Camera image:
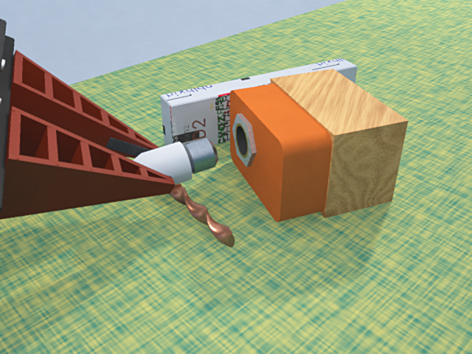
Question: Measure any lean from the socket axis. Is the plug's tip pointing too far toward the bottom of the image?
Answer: No
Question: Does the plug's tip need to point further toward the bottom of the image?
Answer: Yes
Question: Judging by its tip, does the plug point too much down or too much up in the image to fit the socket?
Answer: up
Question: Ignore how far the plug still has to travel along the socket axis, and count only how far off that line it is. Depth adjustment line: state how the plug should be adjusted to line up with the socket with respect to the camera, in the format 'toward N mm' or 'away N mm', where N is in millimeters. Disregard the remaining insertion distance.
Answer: away 4 mm
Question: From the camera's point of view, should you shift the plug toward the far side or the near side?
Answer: The far side
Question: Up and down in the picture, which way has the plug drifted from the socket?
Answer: Down
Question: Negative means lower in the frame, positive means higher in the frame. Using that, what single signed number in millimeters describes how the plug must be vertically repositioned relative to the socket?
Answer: +3 mm
